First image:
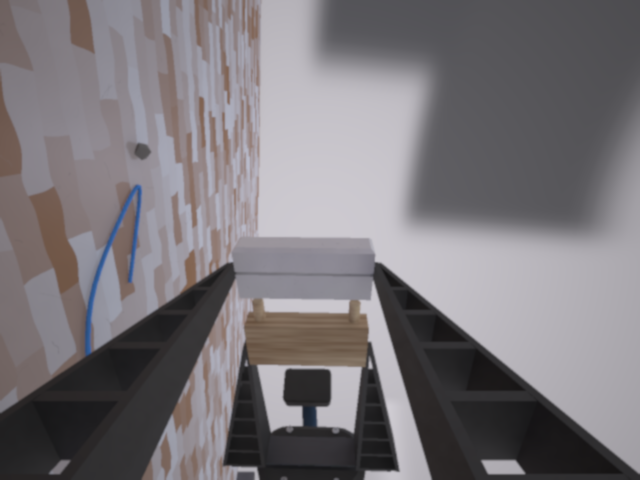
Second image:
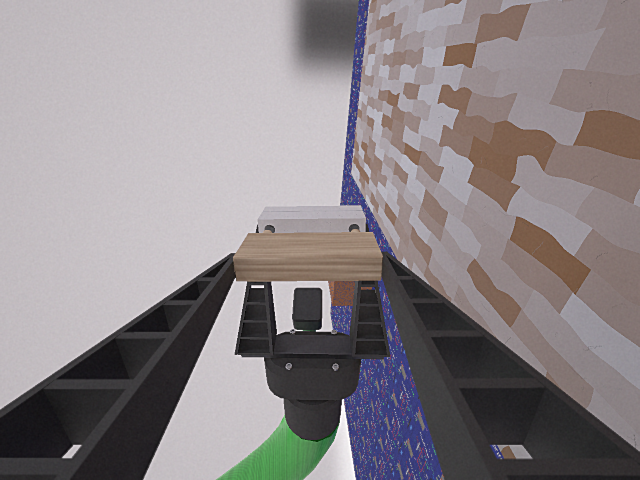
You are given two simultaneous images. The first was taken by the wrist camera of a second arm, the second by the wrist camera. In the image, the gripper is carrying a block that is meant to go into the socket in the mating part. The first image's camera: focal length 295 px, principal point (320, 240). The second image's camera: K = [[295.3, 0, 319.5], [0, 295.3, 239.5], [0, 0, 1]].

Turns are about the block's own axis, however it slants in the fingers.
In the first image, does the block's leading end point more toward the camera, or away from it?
Toward
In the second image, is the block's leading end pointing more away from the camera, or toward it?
Away
